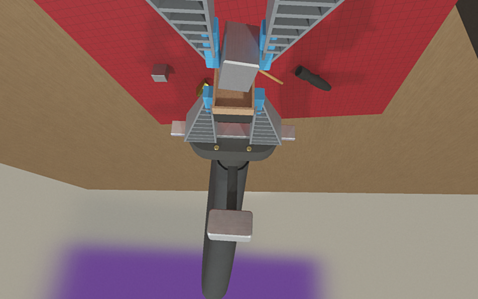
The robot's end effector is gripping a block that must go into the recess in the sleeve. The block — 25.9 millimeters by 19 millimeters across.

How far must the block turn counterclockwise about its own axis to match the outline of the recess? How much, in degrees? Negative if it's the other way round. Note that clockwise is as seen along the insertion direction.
0
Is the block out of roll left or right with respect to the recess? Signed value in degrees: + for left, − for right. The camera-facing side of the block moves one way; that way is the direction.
0
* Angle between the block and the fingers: 9°
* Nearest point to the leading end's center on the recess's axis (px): (234, 67)
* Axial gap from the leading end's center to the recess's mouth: 0.022 m
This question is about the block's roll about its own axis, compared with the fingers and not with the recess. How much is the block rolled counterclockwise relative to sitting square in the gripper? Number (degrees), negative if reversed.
0
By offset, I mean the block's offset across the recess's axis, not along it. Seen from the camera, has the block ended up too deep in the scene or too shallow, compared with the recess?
Too shallow
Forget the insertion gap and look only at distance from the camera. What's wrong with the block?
Too close to the camera.
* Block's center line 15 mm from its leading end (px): (238, 58)
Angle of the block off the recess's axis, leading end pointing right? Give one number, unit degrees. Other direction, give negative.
-9
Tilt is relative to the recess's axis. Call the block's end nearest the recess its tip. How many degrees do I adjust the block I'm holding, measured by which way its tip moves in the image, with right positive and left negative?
9°
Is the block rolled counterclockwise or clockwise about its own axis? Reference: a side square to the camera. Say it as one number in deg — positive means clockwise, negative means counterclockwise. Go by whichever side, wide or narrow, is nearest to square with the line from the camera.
-12
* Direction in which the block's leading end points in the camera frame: [-0.18, 0.25, 0.95]
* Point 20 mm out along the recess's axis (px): (234, 69)
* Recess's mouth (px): (234, 86)
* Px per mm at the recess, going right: 1.4
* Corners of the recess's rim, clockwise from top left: (217, 65), (252, 67), (251, 107), (214, 106)
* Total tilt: 9°
